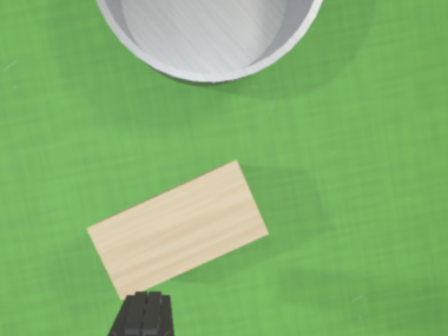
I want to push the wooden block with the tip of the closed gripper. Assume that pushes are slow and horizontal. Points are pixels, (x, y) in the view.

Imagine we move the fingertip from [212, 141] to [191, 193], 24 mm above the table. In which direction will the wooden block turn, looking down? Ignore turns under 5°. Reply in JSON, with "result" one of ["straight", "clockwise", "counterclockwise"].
{"result": "clockwise"}
